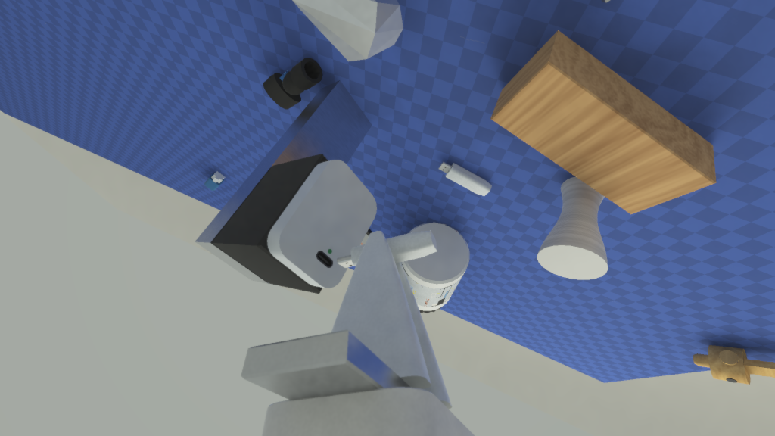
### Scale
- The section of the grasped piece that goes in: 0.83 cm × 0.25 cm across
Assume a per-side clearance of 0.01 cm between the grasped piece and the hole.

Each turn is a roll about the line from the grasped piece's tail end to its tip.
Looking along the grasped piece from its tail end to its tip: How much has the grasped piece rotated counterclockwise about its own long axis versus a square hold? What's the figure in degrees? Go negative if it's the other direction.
+16.1

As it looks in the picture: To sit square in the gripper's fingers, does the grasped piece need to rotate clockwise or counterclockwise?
clockwise
